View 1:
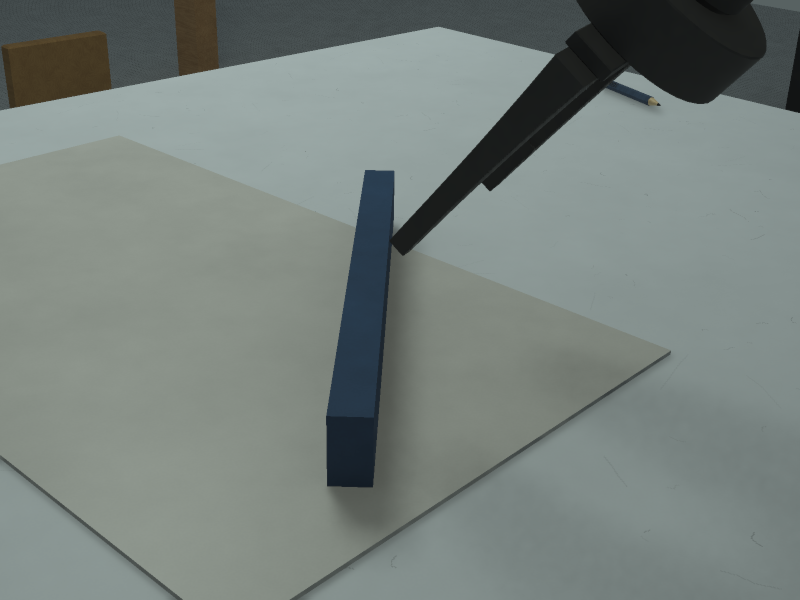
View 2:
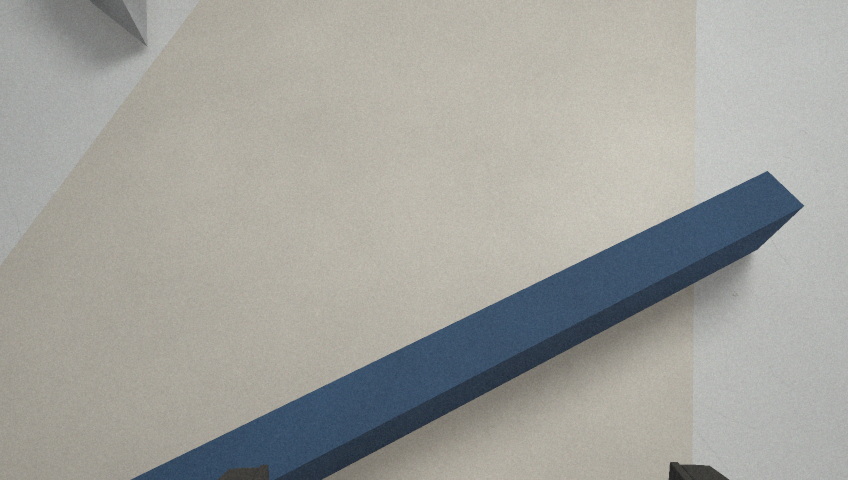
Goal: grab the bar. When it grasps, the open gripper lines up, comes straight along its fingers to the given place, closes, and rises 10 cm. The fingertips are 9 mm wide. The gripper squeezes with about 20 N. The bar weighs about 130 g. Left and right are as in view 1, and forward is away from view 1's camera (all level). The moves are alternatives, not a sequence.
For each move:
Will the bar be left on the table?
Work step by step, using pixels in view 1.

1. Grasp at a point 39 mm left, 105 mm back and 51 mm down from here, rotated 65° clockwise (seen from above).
Open fingertips: [241, 432] and [457, 441]
Their height above the table: 15 mm
Way in: clear.
The fingers overlap it by 19 mm from their tips.
Width at the pads: 17 mm
Once gripped, the pads press on it head-on.
Weight: about 130 g
Center of mass: [368, 294]
The pads can hold that.
Answer: No.

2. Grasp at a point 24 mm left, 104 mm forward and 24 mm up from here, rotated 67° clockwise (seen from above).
Open fingertips: [316, 92] and [474, 99]
Their height above the table: 90 mm
Way in: clear.
Between the pads: nothing. They close 74 mm short of it.
Answer: Yes.

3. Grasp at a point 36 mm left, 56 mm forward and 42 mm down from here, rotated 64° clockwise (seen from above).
Open fingertips: [287, 245] and [449, 250]
Their height above the table: 24 mm
Way in: clear.
The fingers overlap it by 13 mm from their tips.
Width at the pads: 17 mm
Once gripped, the pads press on it head-on.
Weight: about 130 g
Center of mass: [368, 294]
The pads can hold that.
Answer: No.

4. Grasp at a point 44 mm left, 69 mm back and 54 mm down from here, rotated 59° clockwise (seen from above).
Open fingertips: [239, 395] and [440, 392]
Their height above the table: 13 mm
Way in: clear.
The fingers overlap it by 28 mm from their tips.
Width at the pads: 19 mm
Once gripped, the pads press on it head-on.
Weight: about 130 g
Center of mass: [368, 294]
The pads can hold that.
Answer: No.

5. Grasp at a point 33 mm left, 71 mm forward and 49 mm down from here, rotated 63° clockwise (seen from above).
Open fingertips: [294, 246] and [452, 250]
Their height above the table: 18 mm
Way in: clear.
The fingers overlap it by 21 mm from their tips.
Width at the pads: 17 mm
Once gripped, the pads press on it head-on.
Weight: about 130 g
Center of mass: [368, 294]
The pads can hold that.
Answer: No.

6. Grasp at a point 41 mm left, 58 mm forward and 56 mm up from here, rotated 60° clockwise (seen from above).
Open fingertips: [271, 55] and [447, 57]
Their height above the table: 122 mm
Way in: clear.
Between the pads: nothing. They close 115 mm short of it.
Answer: Yes.

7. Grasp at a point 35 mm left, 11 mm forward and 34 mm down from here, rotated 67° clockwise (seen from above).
Open fingertips: [280, 267] and [456, 276]
Their height above the table: 32 mm
Way in: clear.
The fingers overlap it by 3 mm from their tips.
Width at the pads: 17 mm
Once gripped, the pads press on it about 5° from head-on.
Weight: about 130 g
Center of mass: [368, 294]
The pads can hold that.
Answer: No.

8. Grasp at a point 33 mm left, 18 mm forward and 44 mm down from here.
Open fingertips: [327, 318] and [412, 254]
Their height above the table: 22 mm
Way in: a finger hits the bar at [350, 307].
Answer: Yes.
